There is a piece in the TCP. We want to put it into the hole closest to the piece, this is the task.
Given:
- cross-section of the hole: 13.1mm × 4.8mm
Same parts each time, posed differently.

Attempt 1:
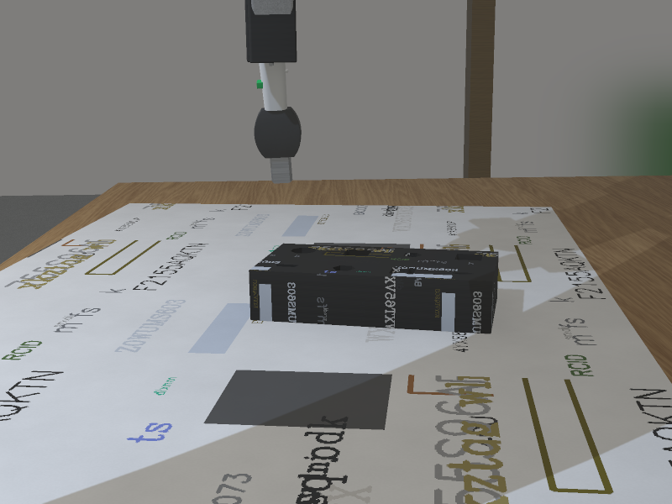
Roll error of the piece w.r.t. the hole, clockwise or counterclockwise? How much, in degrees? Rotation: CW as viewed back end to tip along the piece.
counterclockwise, 12°
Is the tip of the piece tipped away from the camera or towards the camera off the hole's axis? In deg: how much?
away, 11°
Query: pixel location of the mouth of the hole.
(286, 265)
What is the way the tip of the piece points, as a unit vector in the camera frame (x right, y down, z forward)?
[0.05, 0.91, 0.42]

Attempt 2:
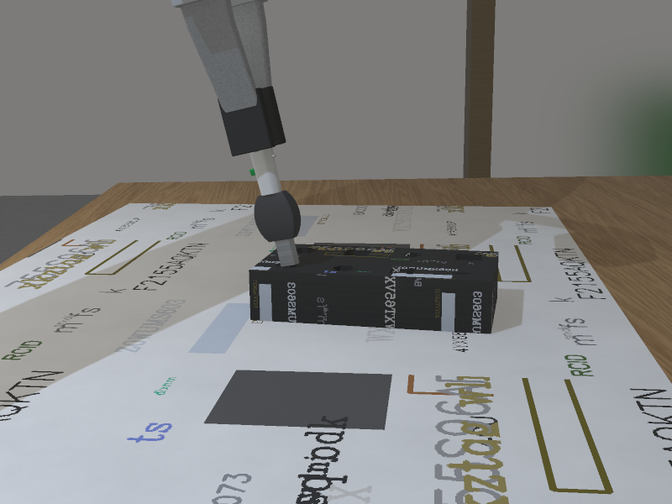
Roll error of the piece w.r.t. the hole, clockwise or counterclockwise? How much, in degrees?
clockwise, 13°
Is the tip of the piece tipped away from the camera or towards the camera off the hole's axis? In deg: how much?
towards, 4°
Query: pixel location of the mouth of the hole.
(286, 265)
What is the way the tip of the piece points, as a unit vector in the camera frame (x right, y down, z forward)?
[0.23, 0.96, 0.17]

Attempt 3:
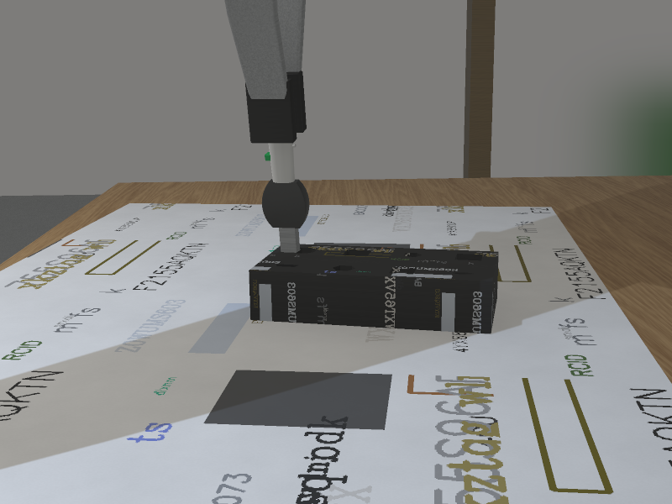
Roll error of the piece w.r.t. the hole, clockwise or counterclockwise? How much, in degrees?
clockwise, 1°
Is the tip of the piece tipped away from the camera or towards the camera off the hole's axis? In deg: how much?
away, 9°
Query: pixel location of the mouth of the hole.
(286, 265)
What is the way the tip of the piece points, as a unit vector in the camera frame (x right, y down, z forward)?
[0.05, 0.92, 0.38]

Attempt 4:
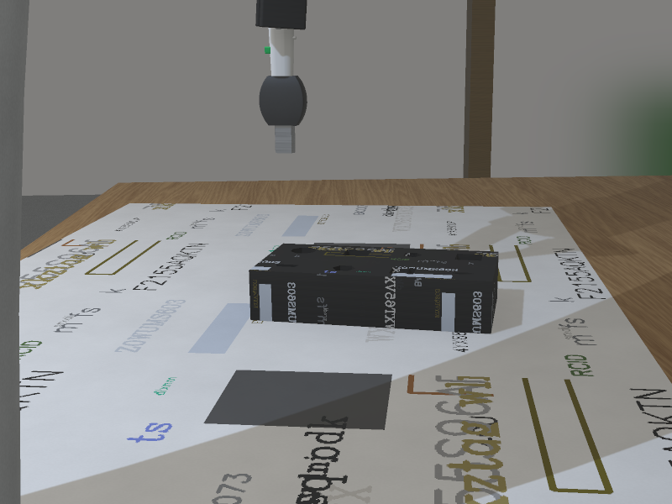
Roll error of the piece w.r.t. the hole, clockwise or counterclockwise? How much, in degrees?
0°
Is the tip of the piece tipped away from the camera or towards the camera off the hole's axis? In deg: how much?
0°
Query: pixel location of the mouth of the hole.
(286, 265)
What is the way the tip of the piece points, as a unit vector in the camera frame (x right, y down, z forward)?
[0.01, 0.97, 0.23]
